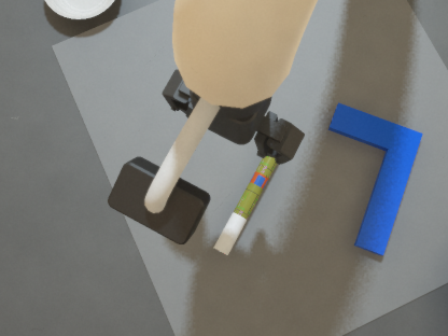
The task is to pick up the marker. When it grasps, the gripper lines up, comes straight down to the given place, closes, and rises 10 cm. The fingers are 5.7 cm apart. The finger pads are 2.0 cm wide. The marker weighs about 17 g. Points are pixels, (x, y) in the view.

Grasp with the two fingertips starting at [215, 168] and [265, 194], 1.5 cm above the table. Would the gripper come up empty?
Yes.
